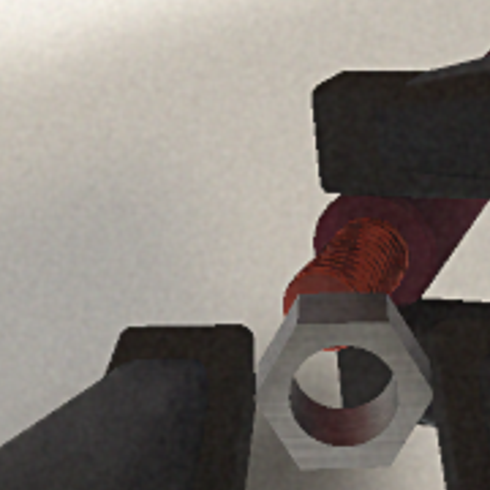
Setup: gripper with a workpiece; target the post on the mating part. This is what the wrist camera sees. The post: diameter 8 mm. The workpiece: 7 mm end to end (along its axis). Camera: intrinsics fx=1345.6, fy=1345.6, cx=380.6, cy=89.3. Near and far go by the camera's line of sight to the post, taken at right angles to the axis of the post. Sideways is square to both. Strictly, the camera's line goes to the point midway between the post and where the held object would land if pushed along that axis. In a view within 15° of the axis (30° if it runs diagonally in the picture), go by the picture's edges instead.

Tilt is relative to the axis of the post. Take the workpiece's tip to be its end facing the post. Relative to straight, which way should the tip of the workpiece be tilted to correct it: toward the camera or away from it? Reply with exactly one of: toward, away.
toward

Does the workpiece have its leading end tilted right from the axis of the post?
No

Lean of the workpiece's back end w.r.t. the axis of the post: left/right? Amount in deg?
15° right

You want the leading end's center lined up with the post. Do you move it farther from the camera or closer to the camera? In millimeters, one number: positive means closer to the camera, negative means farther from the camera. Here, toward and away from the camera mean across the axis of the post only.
0

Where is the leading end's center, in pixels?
(343, 361)

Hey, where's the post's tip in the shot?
(322, 312)

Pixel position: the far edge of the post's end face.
(299, 341)

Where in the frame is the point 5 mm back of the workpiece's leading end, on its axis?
(344, 386)

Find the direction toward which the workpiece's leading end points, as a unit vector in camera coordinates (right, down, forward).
[-0.03, -0.23, 0.97]

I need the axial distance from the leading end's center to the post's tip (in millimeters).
4
